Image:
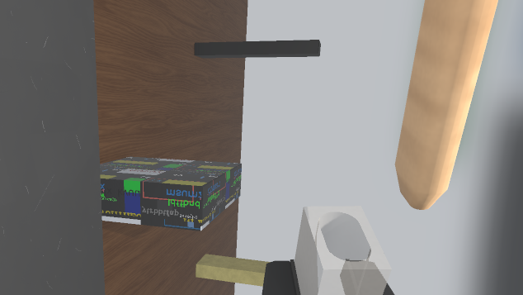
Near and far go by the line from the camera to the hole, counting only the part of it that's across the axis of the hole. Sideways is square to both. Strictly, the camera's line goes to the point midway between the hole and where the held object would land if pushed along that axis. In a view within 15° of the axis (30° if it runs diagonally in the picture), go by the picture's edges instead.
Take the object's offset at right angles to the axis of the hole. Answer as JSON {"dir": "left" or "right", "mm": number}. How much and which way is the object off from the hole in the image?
{"dir": "right", "mm": 8.5}

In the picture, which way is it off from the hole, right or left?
right

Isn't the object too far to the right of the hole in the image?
Yes

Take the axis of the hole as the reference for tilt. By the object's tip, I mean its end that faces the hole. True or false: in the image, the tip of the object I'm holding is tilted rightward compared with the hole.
True

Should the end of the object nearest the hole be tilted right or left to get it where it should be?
left

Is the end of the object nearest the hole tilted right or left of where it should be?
right
